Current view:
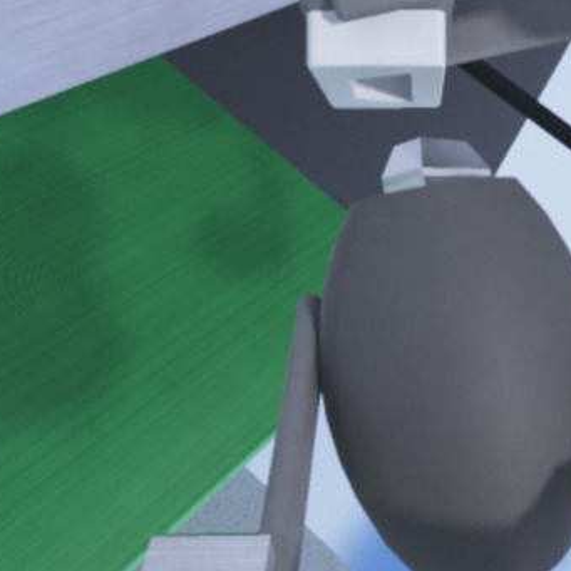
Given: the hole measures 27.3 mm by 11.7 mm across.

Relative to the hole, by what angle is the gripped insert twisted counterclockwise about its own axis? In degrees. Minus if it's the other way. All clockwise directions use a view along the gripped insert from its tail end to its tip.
30
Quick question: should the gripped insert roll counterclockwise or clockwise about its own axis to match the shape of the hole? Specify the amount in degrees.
Clockwise, 30°
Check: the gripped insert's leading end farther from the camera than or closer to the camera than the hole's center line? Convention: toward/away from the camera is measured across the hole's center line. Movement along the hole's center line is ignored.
Closer
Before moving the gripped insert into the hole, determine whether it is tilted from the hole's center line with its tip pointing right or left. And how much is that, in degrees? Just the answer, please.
Left, 9°
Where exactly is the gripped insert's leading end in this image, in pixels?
[427, 143]
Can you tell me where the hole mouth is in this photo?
[381, 89]
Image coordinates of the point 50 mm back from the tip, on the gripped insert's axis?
[474, 427]
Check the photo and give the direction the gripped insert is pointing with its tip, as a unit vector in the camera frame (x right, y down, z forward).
[-0.16, -0.99, 0.03]
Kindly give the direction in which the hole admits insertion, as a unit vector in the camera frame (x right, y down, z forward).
[-0.01, -1.00, 0.03]
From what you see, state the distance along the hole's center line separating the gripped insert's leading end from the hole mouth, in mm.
13 mm
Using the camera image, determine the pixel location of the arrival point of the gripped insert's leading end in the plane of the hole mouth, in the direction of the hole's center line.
[426, 72]
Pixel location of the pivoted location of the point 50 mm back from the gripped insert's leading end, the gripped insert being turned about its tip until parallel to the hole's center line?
[429, 431]
